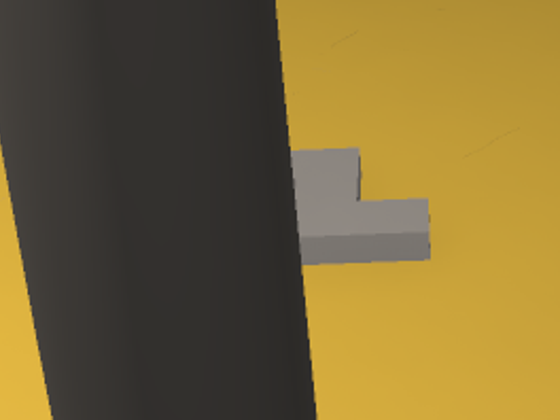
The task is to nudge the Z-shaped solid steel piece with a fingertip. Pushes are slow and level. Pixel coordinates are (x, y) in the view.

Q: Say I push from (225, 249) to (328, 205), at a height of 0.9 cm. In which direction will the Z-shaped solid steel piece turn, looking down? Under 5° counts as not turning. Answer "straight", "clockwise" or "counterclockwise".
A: counterclockwise
